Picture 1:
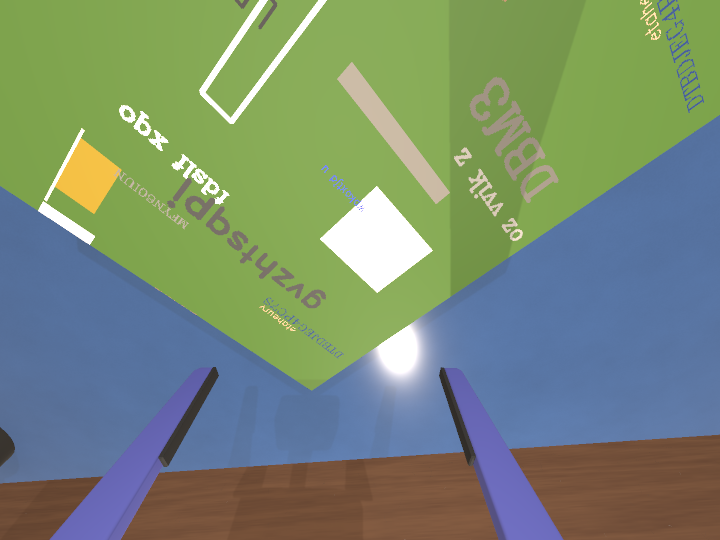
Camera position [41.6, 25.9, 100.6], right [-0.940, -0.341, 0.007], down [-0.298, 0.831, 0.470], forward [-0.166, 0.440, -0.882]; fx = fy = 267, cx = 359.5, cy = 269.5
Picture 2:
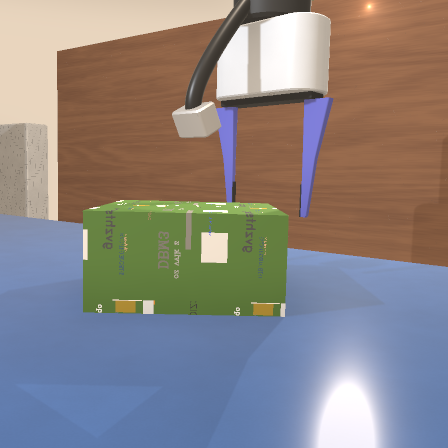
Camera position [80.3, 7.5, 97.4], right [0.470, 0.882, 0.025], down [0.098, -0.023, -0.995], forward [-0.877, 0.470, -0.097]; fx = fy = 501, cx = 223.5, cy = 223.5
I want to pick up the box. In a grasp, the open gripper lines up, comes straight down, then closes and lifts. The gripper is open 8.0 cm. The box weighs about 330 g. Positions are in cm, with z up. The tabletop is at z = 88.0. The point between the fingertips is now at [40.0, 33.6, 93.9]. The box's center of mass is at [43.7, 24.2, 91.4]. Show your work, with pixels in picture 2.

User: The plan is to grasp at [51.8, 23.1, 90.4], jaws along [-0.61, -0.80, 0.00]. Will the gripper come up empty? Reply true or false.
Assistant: Open fingertips: [168, 278] and [287, 285]
Their height above the table: 2.4 cm
Way in: a finger hits the box at [167, 212].
Answer: true
